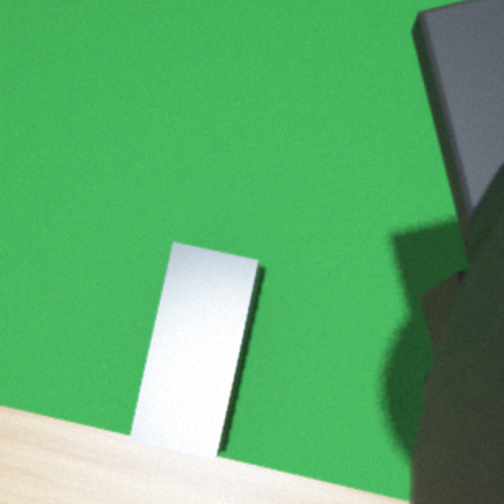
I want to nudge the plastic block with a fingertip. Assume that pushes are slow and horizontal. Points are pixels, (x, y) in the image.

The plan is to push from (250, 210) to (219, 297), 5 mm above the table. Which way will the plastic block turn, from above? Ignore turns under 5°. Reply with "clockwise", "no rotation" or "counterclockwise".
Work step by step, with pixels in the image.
In the image, it goes mostly down.
The center of mass is at (198, 351).
The push's line passes through the center of mass.
Pushing down, through the center of mass, slides it with almost no turn.
Answer: no rotation
